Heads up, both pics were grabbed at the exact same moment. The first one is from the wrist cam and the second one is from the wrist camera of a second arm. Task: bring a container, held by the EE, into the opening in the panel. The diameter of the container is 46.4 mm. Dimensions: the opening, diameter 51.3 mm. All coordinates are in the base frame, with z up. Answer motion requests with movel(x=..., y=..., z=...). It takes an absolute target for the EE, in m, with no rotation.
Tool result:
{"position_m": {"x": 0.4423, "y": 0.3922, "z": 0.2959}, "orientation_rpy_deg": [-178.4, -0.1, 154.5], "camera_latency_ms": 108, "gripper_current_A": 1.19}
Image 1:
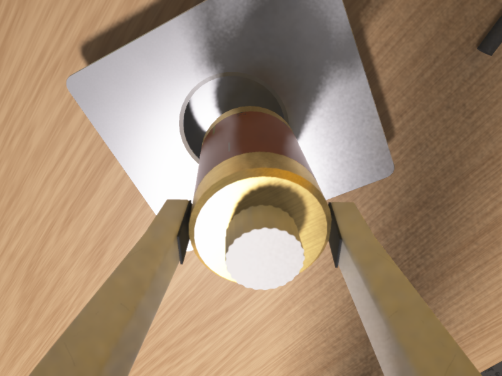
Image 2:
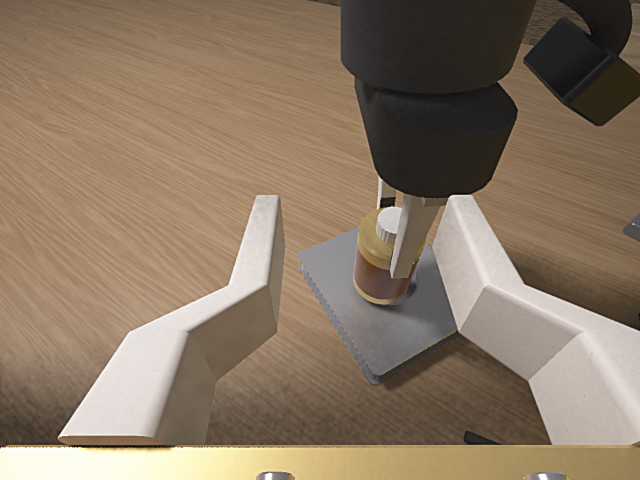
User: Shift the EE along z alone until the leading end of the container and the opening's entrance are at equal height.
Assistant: movel(x=0.4423, y=0.3922, z=0.2873)
